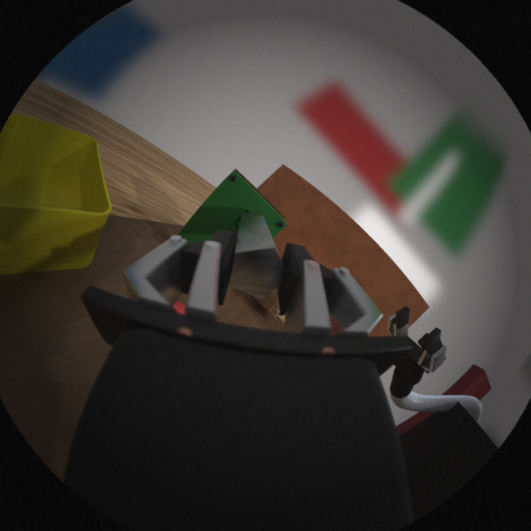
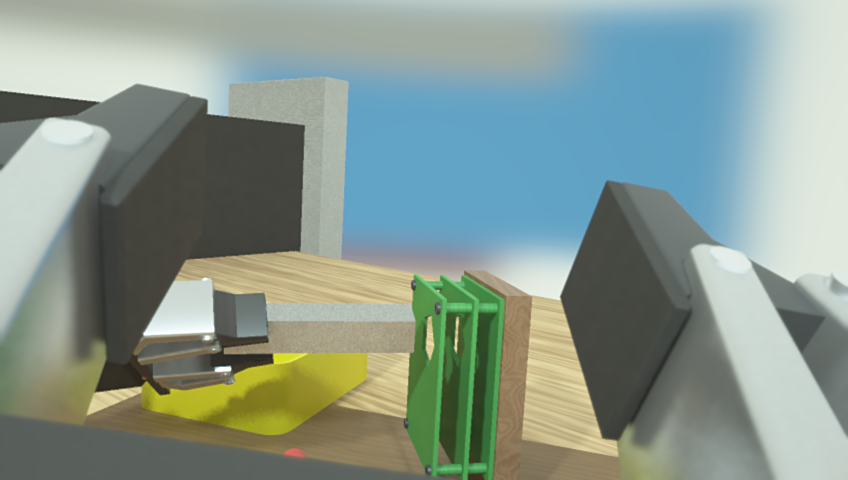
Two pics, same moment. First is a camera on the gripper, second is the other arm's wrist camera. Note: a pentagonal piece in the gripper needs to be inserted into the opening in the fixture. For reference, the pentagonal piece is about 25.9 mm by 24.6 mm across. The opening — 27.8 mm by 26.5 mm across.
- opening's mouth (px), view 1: (248,224)
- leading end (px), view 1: (252,223)
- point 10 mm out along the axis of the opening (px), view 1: (248,227)
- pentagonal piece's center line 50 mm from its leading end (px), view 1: (254,242)
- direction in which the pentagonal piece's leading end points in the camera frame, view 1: [-0.09, -0.44, 0.89]
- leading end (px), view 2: (410,330)
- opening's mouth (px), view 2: (427,338)
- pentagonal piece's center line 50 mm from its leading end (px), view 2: (311,330)
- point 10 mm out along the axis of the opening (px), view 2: (408,339)
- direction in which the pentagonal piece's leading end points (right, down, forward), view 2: [0.98, 0.03, 0.21]
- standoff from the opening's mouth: 9 mm
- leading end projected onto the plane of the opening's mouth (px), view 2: (428,330)
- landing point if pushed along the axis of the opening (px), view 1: (252,221)

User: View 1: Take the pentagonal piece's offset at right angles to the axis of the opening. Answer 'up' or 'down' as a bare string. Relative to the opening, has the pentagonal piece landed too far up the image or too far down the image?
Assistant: up

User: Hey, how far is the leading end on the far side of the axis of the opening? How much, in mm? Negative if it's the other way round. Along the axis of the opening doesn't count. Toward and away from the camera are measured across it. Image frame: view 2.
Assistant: -1

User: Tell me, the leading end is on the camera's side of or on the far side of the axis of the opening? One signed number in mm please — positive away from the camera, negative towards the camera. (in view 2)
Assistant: -1

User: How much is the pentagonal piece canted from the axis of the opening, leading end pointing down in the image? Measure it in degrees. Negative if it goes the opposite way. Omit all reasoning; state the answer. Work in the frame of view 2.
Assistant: 0
